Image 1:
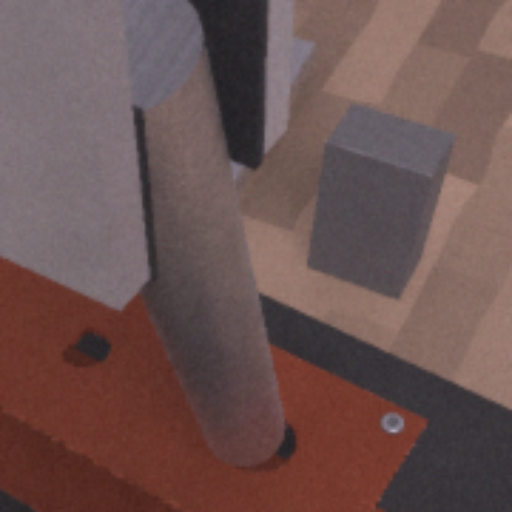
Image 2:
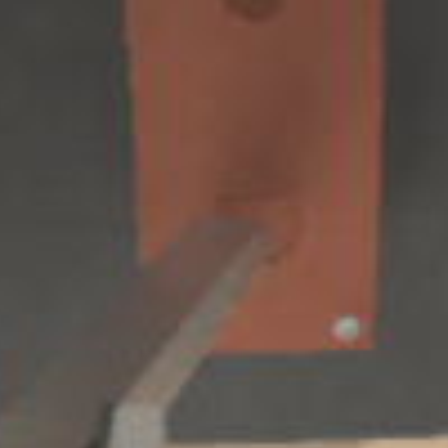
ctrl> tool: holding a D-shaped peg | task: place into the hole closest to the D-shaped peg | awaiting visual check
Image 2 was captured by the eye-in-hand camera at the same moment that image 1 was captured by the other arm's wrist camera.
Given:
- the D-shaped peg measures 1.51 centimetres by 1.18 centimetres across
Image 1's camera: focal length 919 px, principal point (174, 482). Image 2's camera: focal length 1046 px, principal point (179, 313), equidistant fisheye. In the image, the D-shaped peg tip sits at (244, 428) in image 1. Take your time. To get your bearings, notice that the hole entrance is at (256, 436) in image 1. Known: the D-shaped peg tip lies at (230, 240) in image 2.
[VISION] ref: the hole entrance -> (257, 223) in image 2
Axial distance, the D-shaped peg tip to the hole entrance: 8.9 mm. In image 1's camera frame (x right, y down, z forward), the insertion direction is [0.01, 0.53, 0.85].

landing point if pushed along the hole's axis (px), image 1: (242, 454)
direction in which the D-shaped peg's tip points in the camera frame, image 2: [0.32, -0.39, 0.86]
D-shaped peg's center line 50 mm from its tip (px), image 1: (201, 297)

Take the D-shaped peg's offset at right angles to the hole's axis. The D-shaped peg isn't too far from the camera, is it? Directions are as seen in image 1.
No, it isn't.

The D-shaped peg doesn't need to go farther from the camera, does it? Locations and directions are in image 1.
Yes, it does.
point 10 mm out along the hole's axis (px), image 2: (260, 242)
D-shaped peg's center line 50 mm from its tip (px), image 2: (126, 366)
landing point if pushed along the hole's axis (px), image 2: (229, 223)

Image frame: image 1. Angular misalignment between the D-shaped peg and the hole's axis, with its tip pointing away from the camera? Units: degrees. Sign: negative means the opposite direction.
15

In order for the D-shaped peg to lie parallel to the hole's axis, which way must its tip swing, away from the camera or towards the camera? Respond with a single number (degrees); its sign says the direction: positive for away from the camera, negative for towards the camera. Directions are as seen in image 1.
-15
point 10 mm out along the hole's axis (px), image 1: (260, 406)

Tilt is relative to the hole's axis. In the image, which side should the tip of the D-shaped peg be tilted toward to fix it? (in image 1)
Left

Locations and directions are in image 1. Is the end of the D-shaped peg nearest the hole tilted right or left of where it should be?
right
